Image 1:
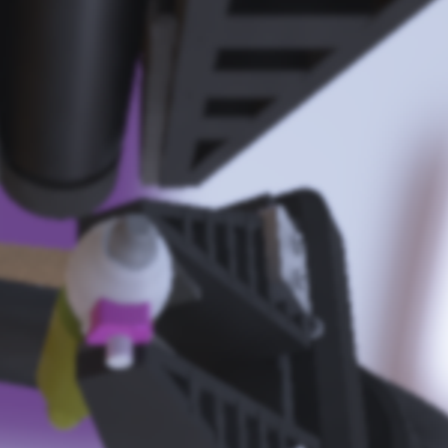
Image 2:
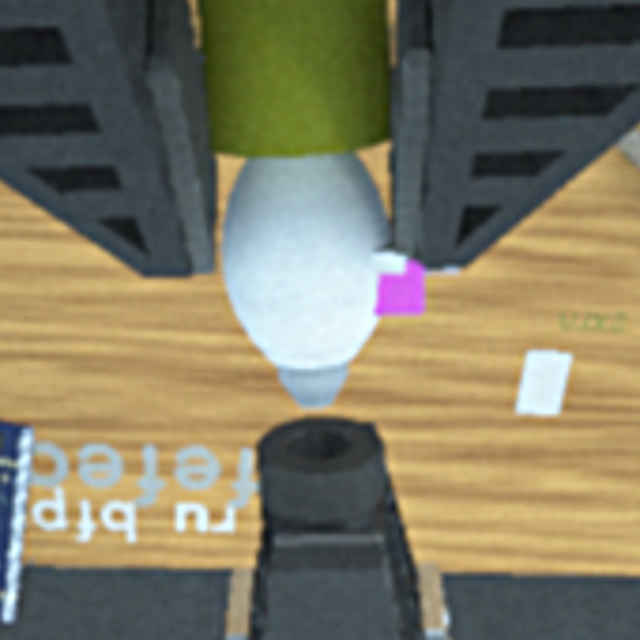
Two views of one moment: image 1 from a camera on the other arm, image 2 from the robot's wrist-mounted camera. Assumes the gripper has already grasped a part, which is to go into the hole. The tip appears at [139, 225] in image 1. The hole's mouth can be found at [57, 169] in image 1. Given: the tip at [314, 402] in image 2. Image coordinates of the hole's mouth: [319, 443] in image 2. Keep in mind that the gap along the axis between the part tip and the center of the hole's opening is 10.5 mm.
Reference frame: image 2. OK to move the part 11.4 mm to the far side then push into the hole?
No. Swing the part's rear end 5 degrees to the near side, pivoting on its tip. Then make that move, and slide it straight in.
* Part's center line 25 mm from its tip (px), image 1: [104, 312]
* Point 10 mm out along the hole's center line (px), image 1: [53, 218]
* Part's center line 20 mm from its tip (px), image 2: [303, 186]
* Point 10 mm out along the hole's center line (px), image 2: [316, 360]
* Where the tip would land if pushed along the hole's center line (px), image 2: [318, 495]
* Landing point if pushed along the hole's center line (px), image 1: [151, 175]
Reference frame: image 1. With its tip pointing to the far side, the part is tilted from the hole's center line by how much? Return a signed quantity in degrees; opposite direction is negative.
0
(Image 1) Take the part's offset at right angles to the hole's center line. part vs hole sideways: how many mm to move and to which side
11.3 mm, left
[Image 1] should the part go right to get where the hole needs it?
no
